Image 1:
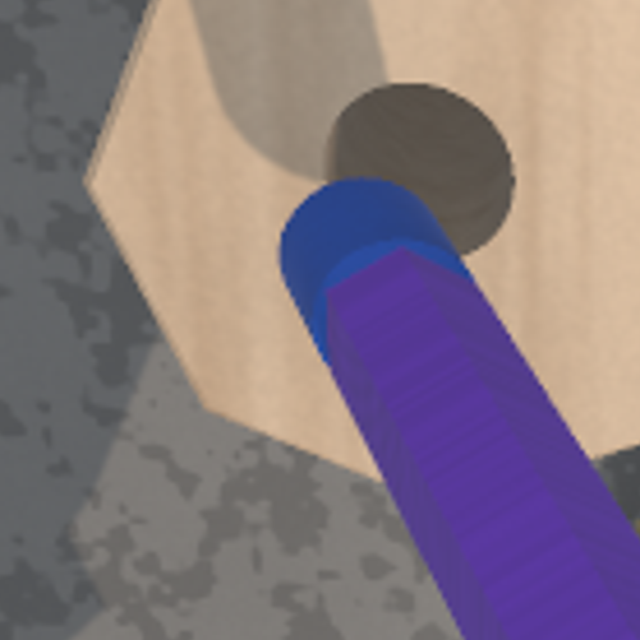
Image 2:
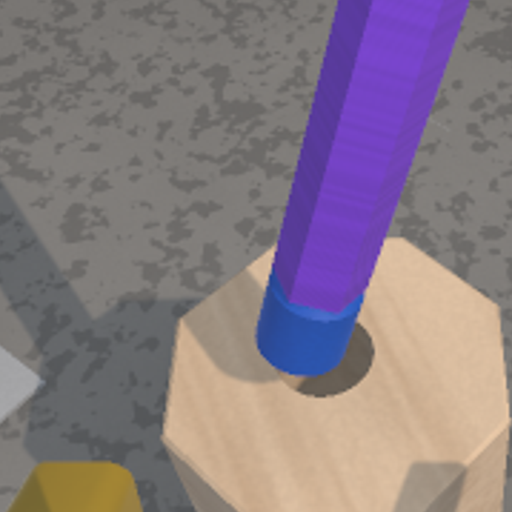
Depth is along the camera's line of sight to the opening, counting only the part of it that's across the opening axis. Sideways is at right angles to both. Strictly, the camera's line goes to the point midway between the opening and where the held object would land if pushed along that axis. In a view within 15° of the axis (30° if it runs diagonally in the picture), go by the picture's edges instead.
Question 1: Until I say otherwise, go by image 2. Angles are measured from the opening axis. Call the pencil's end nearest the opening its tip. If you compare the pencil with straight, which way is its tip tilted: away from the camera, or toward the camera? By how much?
Toward the camera, 2 degrees

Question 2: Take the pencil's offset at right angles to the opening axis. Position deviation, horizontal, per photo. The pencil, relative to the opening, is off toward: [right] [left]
Left

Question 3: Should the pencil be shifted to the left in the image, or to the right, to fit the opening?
It should be shifted to the right.

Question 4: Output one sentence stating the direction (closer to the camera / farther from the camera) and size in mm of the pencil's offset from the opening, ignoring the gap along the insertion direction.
The pencil is 3 mm closer to the camera.

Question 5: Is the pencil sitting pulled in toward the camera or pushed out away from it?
Pulled in toward the camera, 3 mm.

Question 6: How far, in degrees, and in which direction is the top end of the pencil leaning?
18° to the right
